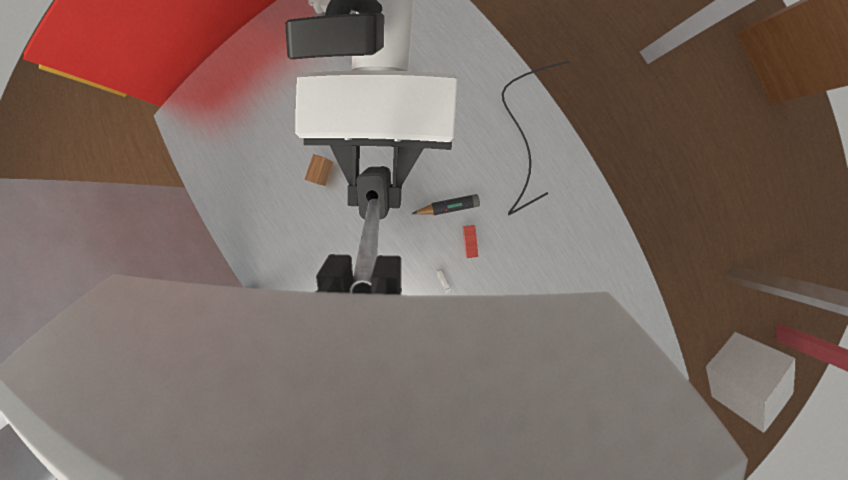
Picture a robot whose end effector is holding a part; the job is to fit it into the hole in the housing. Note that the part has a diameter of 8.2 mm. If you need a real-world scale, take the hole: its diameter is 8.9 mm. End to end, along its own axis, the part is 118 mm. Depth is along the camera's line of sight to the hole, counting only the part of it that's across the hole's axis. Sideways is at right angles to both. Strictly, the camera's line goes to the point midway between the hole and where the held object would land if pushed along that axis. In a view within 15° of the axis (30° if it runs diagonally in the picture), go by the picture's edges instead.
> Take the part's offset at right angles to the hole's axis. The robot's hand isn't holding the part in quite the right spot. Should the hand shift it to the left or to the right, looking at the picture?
It should shift it to the left.
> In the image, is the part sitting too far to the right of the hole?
Yes
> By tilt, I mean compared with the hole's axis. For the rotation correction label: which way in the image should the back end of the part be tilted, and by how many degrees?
Left, 5°
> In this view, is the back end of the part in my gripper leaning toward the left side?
No
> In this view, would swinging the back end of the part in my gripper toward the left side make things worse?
No
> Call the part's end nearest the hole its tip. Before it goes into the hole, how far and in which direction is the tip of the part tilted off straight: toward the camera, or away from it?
5° away from the camera
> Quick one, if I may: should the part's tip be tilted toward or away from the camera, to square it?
Toward
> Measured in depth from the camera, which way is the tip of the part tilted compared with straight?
Away from the camera
